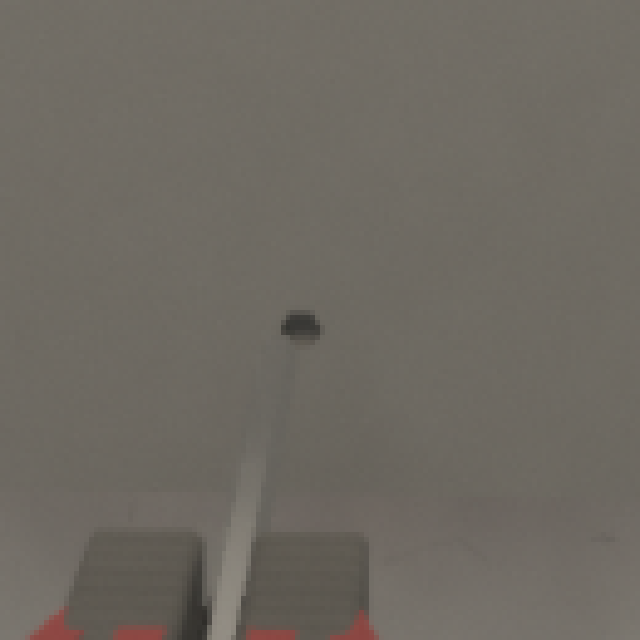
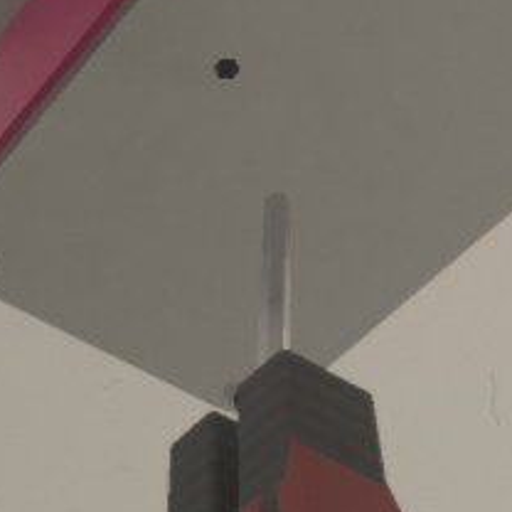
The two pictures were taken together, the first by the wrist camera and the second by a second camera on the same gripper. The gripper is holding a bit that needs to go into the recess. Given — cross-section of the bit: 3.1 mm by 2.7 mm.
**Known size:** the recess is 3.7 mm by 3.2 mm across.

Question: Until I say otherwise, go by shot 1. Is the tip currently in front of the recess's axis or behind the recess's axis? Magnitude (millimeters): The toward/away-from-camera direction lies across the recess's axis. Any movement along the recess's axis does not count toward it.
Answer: 7 mm in front

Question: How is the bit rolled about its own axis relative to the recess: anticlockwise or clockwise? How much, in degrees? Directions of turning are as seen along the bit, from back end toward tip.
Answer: Hard to tell from this view: probably between 14° clockwise and 14° anticlockwise. I'd look again from closer, or from another side.

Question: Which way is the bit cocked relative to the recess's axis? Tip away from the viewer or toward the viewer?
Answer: Toward
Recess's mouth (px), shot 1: [300, 329]
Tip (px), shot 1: [279, 350]
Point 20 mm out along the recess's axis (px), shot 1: [281, 437]
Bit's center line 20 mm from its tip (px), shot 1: [249, 507]
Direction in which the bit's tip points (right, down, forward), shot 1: [0.01, -0.33, 0.94]
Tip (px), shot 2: [277, 201]
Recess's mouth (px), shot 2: [226, 68]
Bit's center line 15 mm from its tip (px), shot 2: [274, 297]
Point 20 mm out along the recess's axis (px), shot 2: [227, 170]
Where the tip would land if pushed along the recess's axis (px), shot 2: [269, 94]
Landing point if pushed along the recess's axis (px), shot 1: [299, 250]
